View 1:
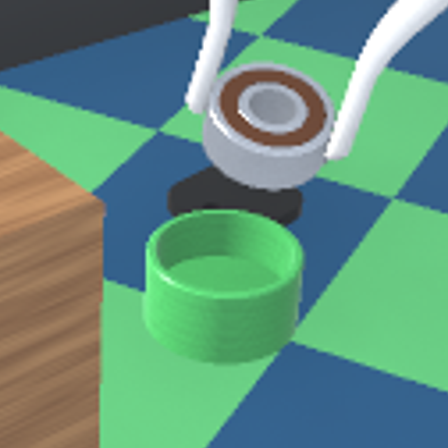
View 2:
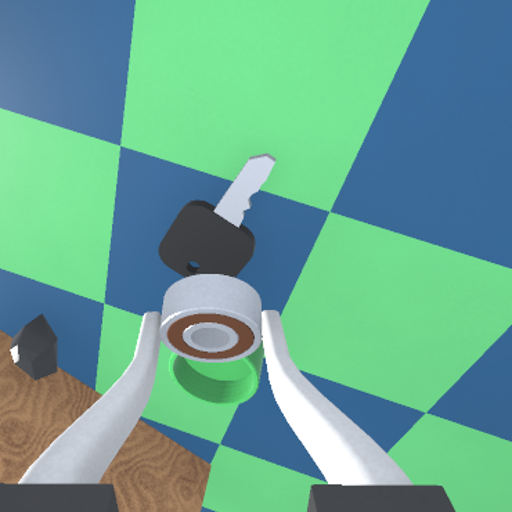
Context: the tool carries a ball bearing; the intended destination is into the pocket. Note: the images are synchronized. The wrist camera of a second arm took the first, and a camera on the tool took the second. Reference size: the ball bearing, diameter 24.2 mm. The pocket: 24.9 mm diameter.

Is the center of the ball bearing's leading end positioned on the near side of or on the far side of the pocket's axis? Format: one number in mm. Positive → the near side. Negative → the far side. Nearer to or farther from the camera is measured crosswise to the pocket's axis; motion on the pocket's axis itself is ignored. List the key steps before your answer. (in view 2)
View 2: leading end at [212, 305], pocket at [212, 376]
View 1: leading end at [264, 141], pocket at [225, 250]
Let g be the gap along the axis, d the offset away from view 2's camera, and s the offset to the right in view 2
s ≈ -5.8 mm
In view 2 it looks -16.5 mm out along the axis: 0.76 g + 0.65 d + 0.02 s = -16.5
In view 1 it looks 21.3 mm out along the axis: 0.83 g - 0.52 d - 0.2 s = 21.3
Solving: g = 4.9 mm, d = -30.9 mm
Answer: +30.9
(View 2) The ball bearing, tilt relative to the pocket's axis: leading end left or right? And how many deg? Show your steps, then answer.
Leading end at [212, 305]
10 mm back along its center line: [210, 339]
If it were straight, that would be at [202, 331]
The difference has a component of 9.2 px right
At about 4.33 px/mm, that's 9.2 / 4.33 = 2.1 mm
Its tail end leans asin(2.1 / 10) = 12° that way, so its leading end points left
Answer: 12° left
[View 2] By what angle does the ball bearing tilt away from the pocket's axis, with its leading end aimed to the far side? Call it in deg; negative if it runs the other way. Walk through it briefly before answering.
Leading end at [212, 305]
10 mm back along its center line: [210, 339]
If it were straight, that would be at [202, 331]
The difference has a component of 6.9 px to the far side
At about 3.1 px/mm, that's 6.9 / 3.1 = 2.2 mm
Its tail end leans asin(2.2 / 10) = 13° that way, so its leading end points to the near side
Answer: -13
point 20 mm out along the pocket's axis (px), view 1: [232, 152]
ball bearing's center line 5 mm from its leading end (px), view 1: [268, 123]
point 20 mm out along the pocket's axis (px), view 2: [196, 431]
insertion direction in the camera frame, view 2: [0.24, -0.59, 0.77]
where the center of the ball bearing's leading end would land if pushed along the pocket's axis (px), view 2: [216, 293]
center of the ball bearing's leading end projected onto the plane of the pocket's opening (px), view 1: [262, 163]
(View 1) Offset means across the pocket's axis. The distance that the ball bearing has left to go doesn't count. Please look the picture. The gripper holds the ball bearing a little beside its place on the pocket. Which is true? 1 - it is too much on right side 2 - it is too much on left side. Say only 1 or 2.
1
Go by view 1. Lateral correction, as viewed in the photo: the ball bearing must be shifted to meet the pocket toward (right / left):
Left
